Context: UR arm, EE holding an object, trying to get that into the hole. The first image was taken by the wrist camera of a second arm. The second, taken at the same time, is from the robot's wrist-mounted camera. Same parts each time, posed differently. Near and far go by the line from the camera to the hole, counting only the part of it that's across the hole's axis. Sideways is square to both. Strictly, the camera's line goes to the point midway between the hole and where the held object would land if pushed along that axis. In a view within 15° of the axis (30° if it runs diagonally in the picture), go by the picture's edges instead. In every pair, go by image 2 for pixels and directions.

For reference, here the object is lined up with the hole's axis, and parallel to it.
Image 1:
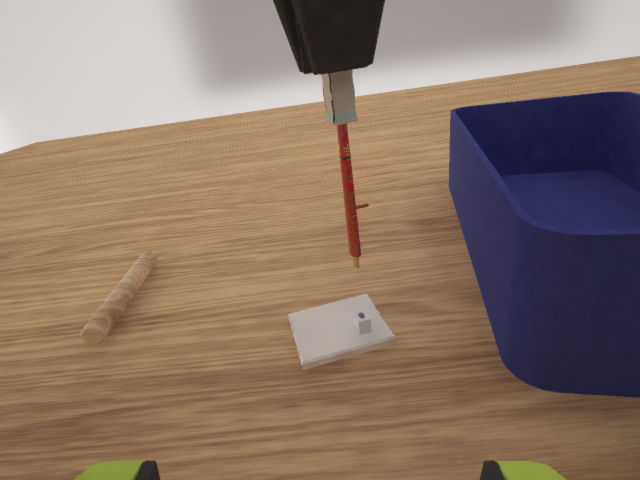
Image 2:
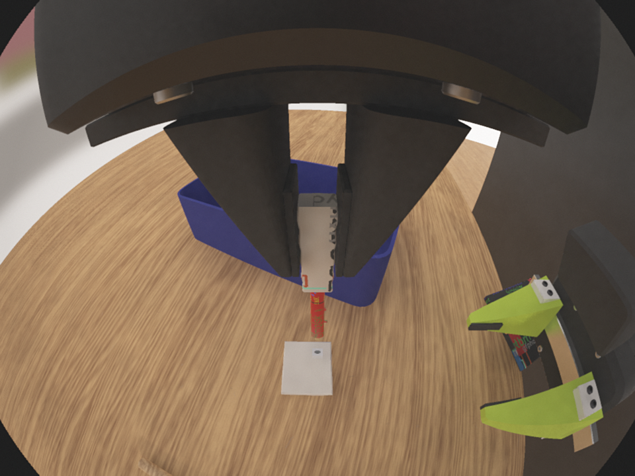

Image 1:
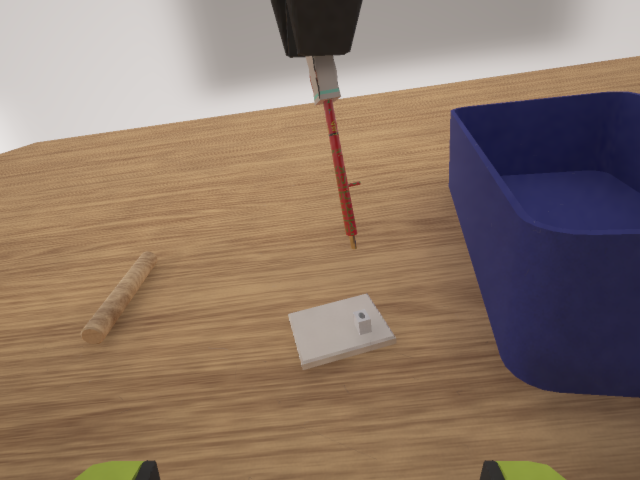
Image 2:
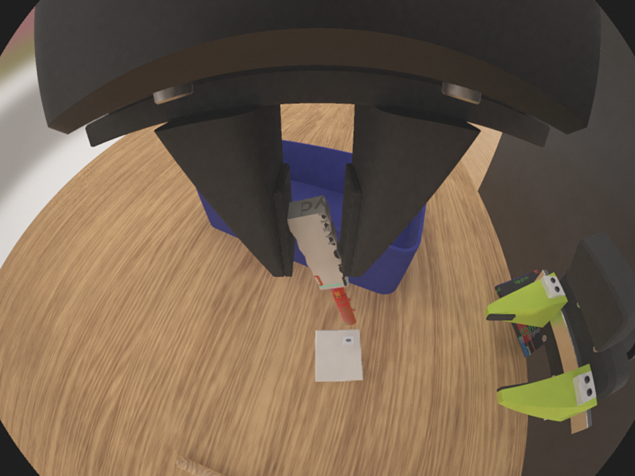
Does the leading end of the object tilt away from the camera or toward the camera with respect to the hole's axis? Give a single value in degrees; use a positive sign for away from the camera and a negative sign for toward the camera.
+6

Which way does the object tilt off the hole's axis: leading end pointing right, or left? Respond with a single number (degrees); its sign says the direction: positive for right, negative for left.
+13

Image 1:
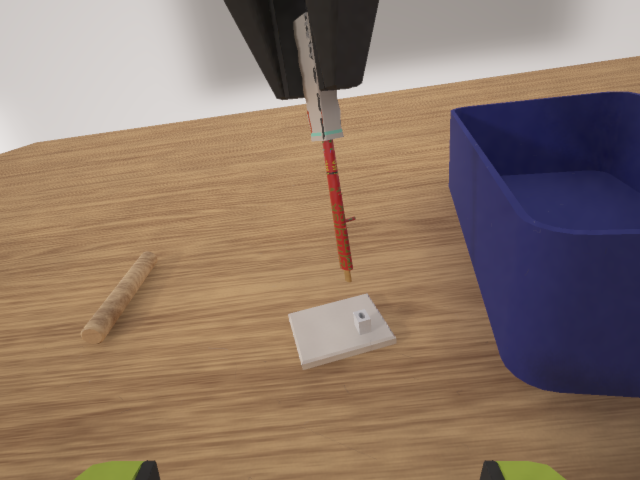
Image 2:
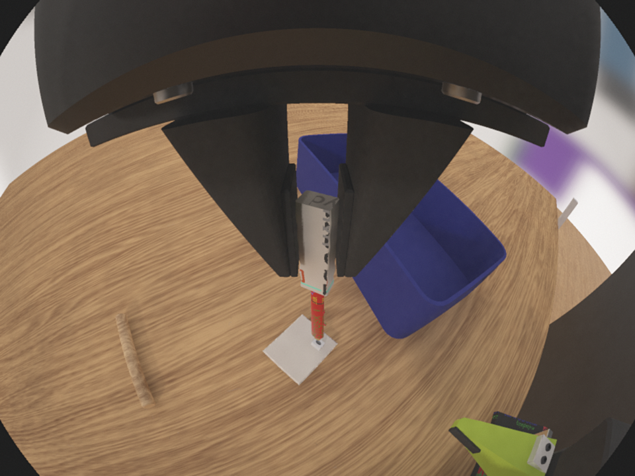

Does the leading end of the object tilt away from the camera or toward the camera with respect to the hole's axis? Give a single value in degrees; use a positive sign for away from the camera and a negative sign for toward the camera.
-3

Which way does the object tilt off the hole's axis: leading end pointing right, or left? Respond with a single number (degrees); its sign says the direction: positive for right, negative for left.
+8
